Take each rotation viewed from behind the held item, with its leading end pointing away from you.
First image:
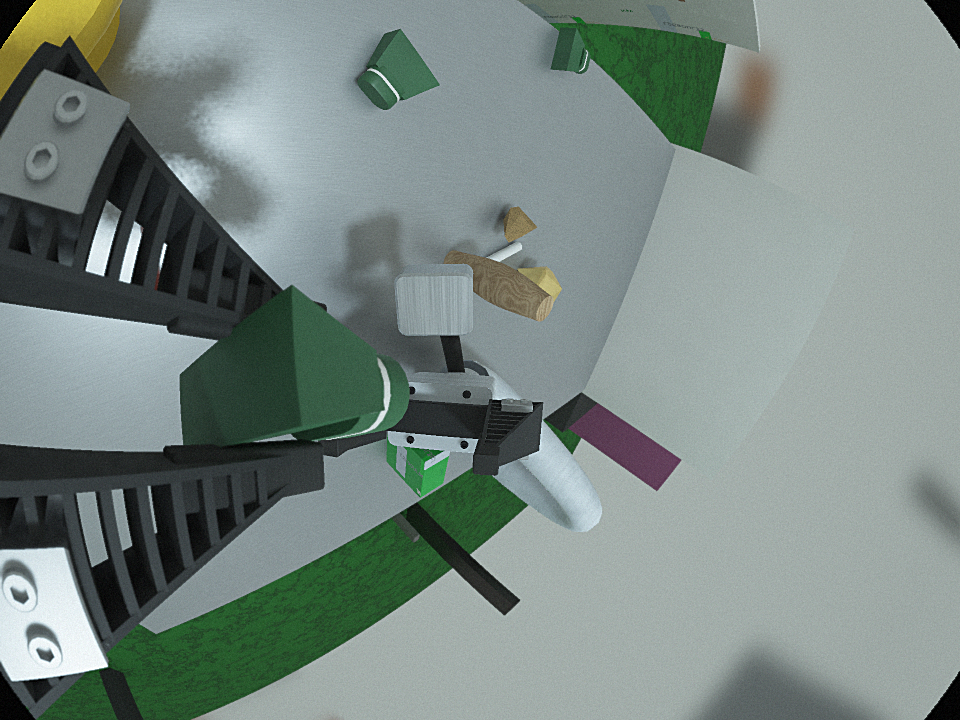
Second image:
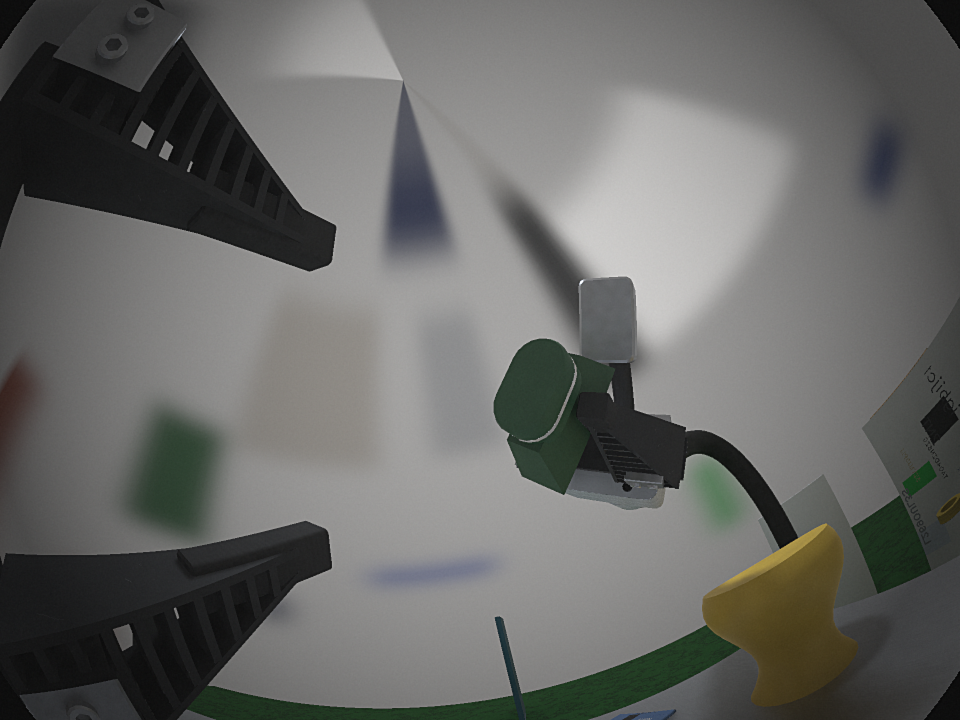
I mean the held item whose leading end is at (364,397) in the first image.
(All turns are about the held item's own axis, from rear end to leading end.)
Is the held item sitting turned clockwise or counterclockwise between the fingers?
Counterclockwise
